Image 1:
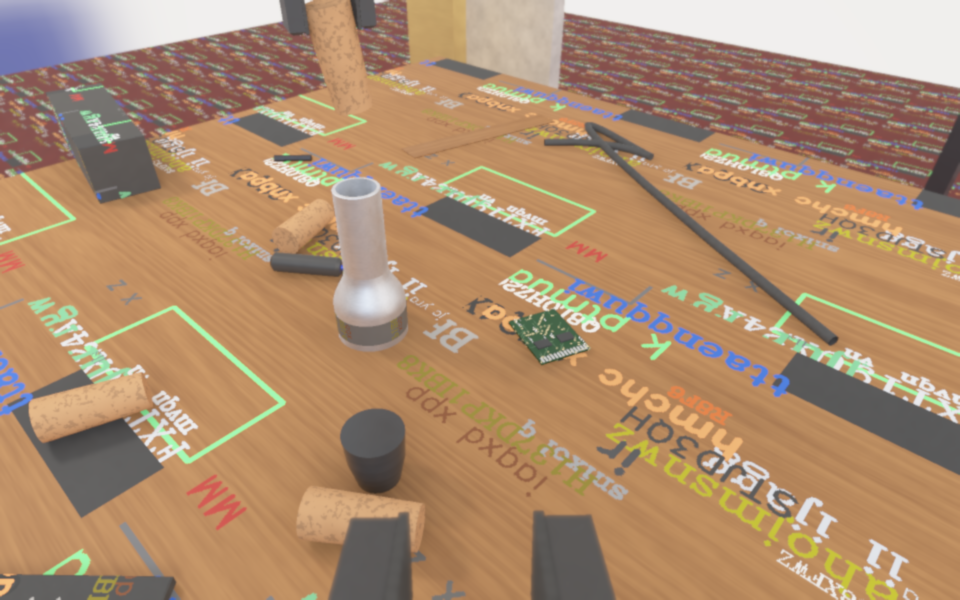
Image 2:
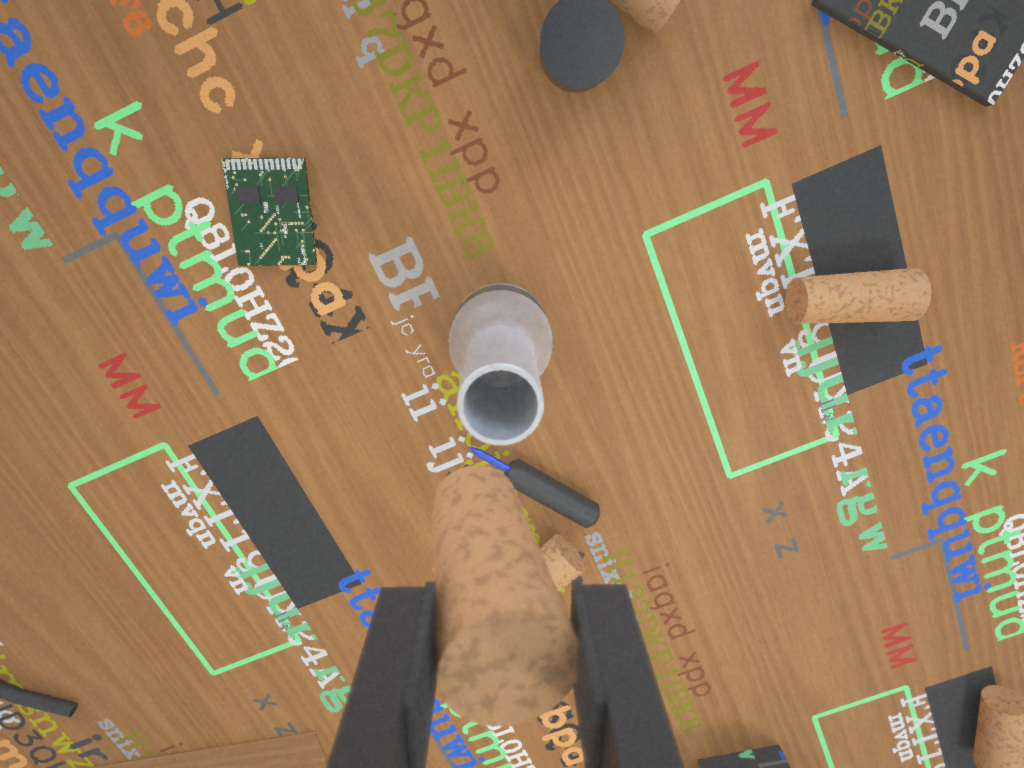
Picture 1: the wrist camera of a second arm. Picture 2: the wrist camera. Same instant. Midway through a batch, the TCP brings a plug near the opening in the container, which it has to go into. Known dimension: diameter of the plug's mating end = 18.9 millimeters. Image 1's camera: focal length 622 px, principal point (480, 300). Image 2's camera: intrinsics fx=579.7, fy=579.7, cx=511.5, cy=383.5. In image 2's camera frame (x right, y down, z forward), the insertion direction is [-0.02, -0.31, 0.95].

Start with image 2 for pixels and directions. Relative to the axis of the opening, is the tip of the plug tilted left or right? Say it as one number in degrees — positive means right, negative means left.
-9

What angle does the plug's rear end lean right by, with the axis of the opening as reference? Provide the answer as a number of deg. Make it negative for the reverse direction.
9

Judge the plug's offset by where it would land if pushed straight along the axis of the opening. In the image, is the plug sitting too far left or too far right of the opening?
Left

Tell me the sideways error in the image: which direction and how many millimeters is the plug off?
Left, 4.9 mm

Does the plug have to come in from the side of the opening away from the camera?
Yes
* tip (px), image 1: (354, 107)
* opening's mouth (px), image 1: (356, 187)
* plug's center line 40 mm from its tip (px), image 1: (328, 14)
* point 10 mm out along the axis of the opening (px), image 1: (353, 167)
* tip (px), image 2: (474, 503)
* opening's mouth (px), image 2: (500, 406)
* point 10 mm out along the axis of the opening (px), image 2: (500, 420)
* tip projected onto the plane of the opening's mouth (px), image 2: (480, 436)
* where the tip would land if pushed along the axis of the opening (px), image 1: (362, 178)

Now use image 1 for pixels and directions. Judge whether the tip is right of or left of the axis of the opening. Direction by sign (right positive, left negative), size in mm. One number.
3.5

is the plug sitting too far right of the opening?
yes
